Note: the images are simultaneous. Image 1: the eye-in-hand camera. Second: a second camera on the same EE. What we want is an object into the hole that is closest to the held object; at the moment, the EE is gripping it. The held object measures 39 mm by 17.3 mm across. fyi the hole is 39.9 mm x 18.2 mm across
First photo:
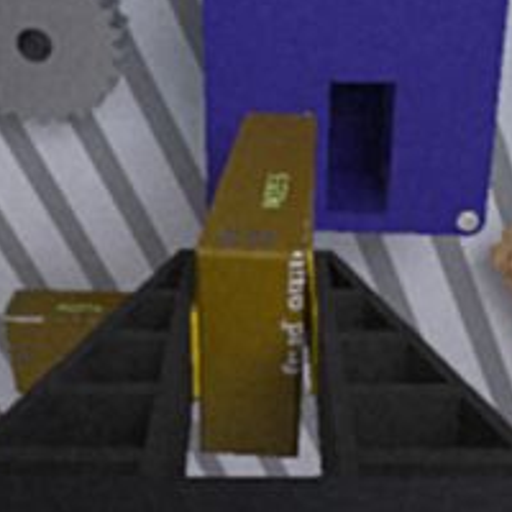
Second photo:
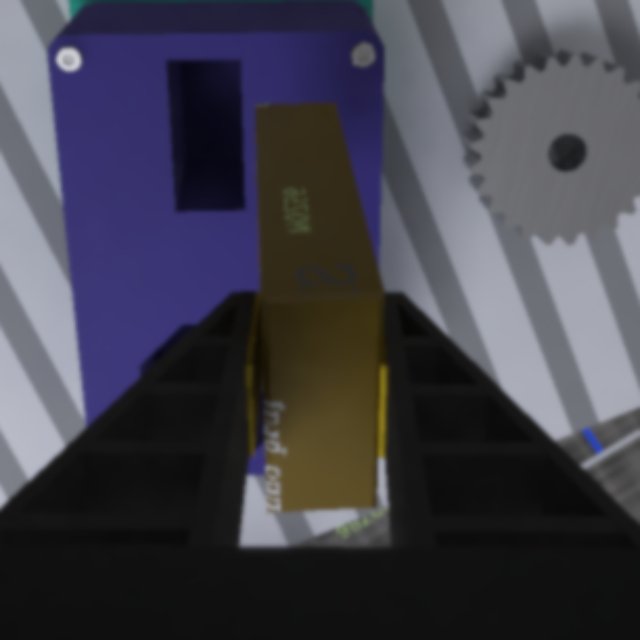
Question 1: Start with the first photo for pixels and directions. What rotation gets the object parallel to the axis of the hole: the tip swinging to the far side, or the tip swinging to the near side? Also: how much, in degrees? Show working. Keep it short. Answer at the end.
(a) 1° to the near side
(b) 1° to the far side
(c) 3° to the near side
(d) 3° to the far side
If it were straight, the object would be seen about 23° from end-on
It's seen about 20° from end-on
Its back end leans 23 - 20 = 3° to the near side, so its tip points to the far side
Final answer: c
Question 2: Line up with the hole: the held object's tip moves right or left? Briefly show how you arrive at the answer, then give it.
Tip at (280, 187), hole at (359, 149)
Gap along the axis ≈ 31.9 mm
Pushed straight in, it lands at (285, 144)
Its miss has a component of 73.9 px left
Scale that way ≈ 3.51 px/mm
Offset = 73.9 / 3.51 = 21.1 mm
Final answer: Right
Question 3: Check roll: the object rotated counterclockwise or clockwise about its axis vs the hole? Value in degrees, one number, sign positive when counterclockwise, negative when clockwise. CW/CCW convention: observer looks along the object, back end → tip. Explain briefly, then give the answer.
Across its tip, its midline runs from (249, 186) to (310, 188)
Matched to the hole, that would run from (249, 186) to (310, 188)
So it's rolled about 0°
Final answer: 0
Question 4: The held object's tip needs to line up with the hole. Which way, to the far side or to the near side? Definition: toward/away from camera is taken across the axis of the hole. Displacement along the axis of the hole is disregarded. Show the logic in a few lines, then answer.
The first photo: tip at (280, 187), hole at (359, 149)
The second photo: tip at (295, 185), hole at (207, 137)
Let g be the gap along the axis, d the offset away from the first photo's camera, and s the offset to the right in the first photo
s ≈ -21.1 mm
In the first photo it looks 7.6 mm out along the axis: 0.35 g + 0.93 d + 0.11 s = 7.6
In the second photo it looks 7.4 mm out along the axis: 0.32 g - 0.93 d + 0.18 s = 7.4
Solving: g = 31.5 mm, d = -1.2 mm
Final answer: Far side
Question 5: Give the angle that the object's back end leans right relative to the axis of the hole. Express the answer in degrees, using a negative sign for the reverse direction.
-1
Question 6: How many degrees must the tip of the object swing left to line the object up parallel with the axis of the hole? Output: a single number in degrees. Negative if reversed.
1
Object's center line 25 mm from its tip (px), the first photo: (273, 224)
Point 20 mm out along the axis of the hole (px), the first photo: (362, 175)
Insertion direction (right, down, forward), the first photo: [0.07, -0.38, 0.92]
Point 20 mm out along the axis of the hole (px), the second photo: (203, 164)
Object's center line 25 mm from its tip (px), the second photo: (301, 234)
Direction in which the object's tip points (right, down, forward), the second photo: [-0.07, -0.42, 0.90]
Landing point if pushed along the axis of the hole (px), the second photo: (291, 140)
